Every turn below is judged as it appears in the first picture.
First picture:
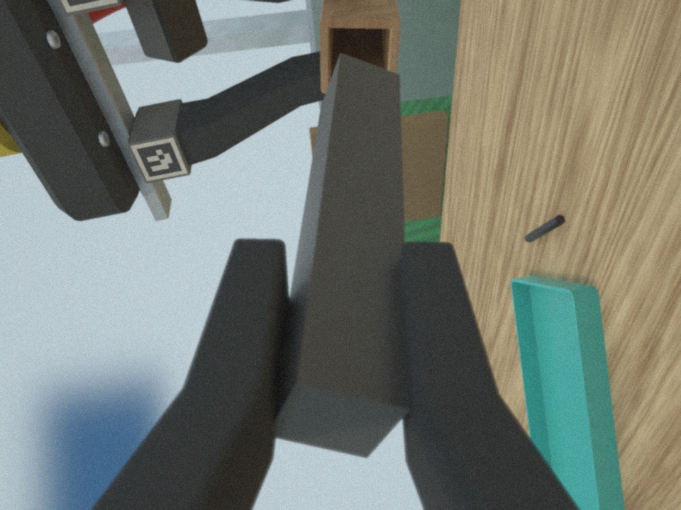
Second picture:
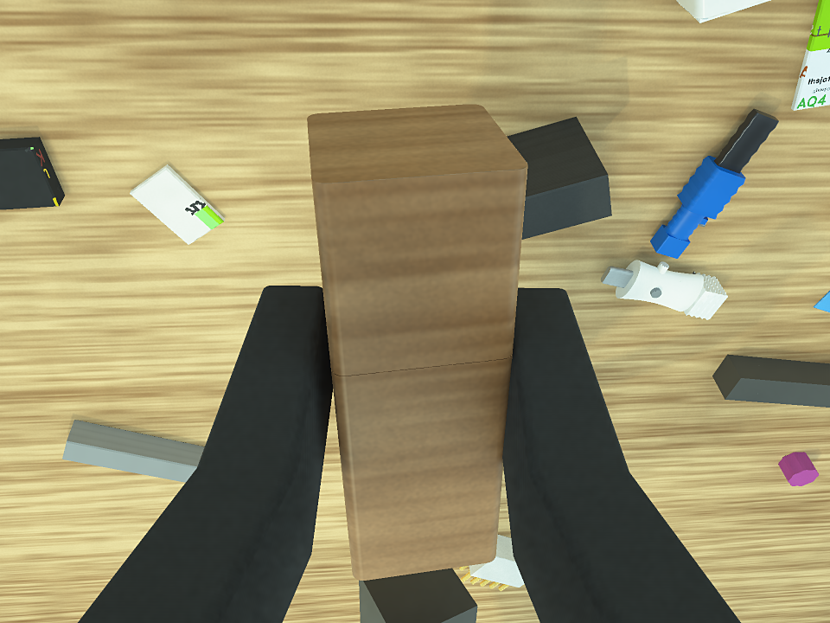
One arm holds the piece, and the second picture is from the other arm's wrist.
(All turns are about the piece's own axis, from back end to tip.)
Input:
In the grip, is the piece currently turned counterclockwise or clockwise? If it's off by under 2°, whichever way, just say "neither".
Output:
Clockwise
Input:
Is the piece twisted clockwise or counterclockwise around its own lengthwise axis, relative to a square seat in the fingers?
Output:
Clockwise
